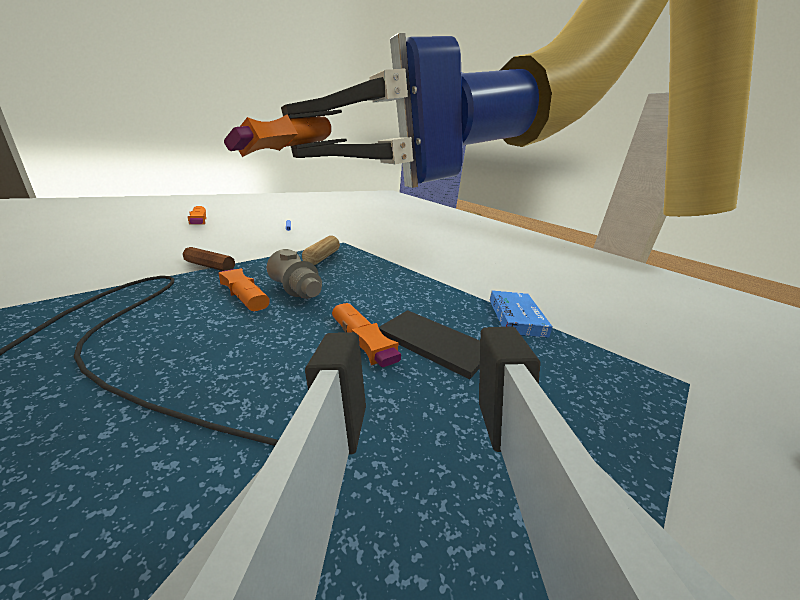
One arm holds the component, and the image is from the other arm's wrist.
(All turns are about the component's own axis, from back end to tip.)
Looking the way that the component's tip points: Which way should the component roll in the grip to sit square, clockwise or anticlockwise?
anticlockwise
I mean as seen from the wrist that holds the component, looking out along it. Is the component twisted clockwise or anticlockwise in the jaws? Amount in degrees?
clockwise, 24°
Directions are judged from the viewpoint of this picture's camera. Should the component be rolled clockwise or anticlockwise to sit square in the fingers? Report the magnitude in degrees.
clockwise, 24°
